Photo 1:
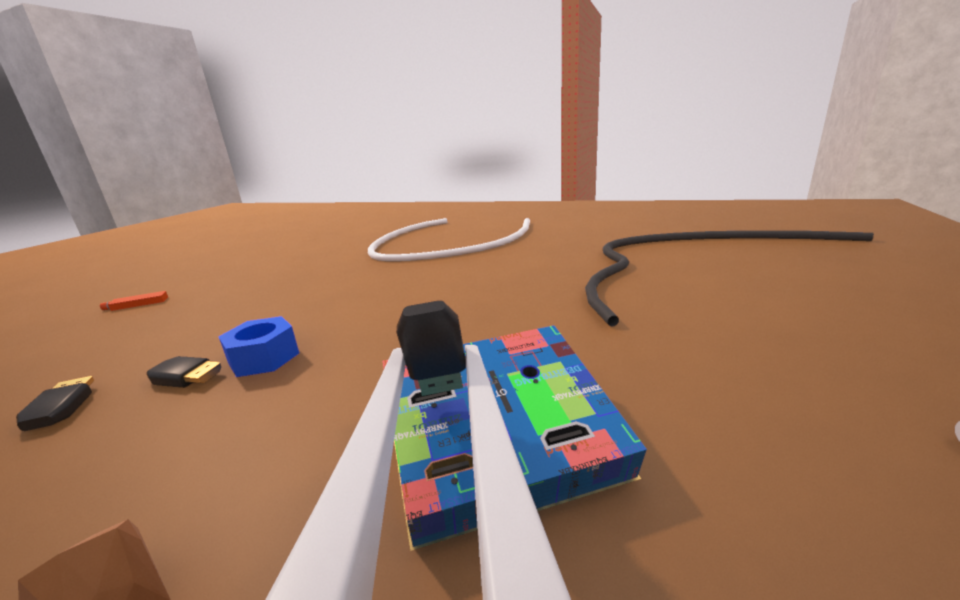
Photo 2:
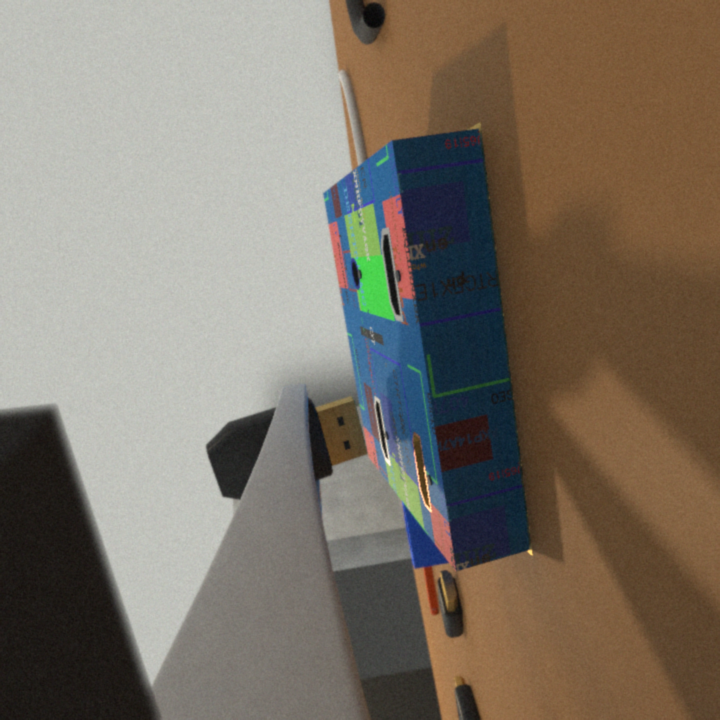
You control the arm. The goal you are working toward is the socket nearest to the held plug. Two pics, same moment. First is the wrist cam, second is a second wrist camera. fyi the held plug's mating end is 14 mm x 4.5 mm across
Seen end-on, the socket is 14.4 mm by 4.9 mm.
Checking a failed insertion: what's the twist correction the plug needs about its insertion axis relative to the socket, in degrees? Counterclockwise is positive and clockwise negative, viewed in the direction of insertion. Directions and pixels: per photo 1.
8°
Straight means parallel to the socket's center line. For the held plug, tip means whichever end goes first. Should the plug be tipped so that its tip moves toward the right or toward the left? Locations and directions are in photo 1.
Its tip should move toward the left.
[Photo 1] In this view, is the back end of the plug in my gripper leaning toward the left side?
Yes
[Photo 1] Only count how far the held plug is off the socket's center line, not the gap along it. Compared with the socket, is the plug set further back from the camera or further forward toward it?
Further forward
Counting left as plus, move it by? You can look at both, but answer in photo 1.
4.1 mm
